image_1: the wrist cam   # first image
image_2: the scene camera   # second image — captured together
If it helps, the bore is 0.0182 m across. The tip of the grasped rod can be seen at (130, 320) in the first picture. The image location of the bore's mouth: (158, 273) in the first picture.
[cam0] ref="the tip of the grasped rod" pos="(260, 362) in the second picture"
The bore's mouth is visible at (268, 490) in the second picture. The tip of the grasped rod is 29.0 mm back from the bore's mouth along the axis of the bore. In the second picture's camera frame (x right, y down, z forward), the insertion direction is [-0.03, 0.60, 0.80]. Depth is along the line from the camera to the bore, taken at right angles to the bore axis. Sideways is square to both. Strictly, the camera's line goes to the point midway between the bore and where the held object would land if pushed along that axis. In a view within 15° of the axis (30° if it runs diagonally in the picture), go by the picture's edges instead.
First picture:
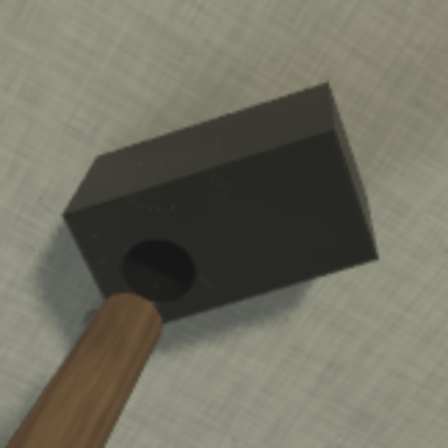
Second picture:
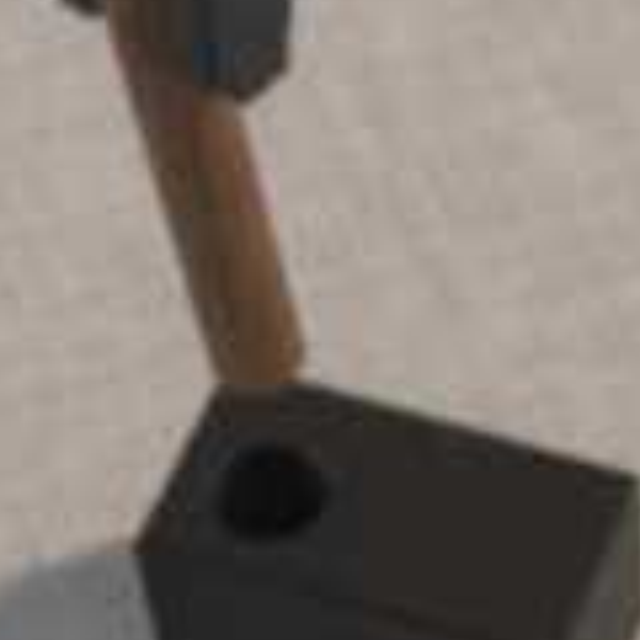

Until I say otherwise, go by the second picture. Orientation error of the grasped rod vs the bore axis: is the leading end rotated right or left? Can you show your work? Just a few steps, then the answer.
Leading end at (260, 362)
50 mm back along its center line: (194, 138)
If it were straight, that would be at (223, 161)
The difference has a component of 24.2 px left
At about 7.09 px/mm, that's 24.2 / 7.09 = 3.4 mm
Its tail end leans asin(3.4 / 50) = 4° that way, so its leading end points right
Answer: Right
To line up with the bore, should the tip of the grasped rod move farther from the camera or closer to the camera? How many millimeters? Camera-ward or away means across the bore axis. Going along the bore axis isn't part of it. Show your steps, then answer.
The second picture: leading end at (260, 362), bore at (268, 490)
The first picture: leading end at (130, 320), bore at (158, 273)
Let g be the gap along the axis, d the offset away from the second picture's camera, and s the offset to the right in the second picture
s ≈ 2.2 mm
In the second picture it looks 19.4 mm out along the axis: 0.56 g + 0.83 d = 19.4
In the first picture it looks 11.6 mm out along the axis: 0.5 g - 0.32 d - 0.8 s = 11.6
Solving: g = 29.1 mm, d = 3.7 mm
Answer: Closer, 3.7 mm
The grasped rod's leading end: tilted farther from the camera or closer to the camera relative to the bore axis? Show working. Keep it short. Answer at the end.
Leading end at (260, 362)
50 mm back along its center line: (194, 138)
If it were straight, that would be at (223, 161)
The difference has a component of 29.3 px farther from the camera
At about 5.45 px/mm, that's 29.3 / 5.45 = 5.4 mm
Its tail end leans asin(5.4 / 50) = 6° that way, so its leading end points closer to the camera
Answer: Closer
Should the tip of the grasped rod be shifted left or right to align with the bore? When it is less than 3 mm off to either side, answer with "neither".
neither
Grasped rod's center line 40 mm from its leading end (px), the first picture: (61, 438)
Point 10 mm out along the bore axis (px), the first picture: (152, 293)
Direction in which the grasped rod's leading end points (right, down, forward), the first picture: [0.08, -0.38, 0.92]
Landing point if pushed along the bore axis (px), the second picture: (279, 468)
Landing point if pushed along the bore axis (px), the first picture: (151, 258)
